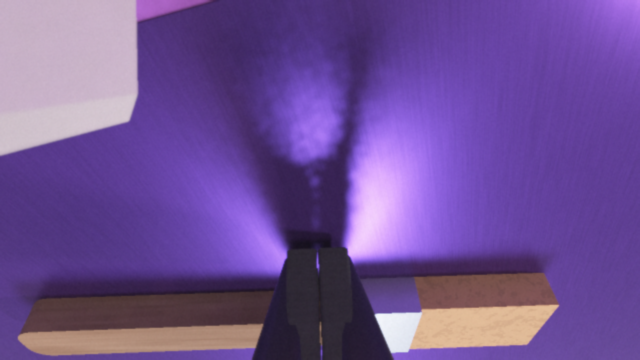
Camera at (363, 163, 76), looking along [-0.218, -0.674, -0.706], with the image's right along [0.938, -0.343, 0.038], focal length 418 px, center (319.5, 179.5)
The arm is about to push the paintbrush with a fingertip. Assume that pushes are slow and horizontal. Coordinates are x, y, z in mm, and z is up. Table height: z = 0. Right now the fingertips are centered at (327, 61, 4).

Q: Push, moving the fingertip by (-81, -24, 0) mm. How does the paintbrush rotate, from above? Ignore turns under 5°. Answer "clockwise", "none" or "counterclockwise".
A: counterclockwise

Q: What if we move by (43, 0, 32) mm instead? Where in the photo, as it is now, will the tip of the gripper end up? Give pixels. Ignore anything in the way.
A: (497, 341)
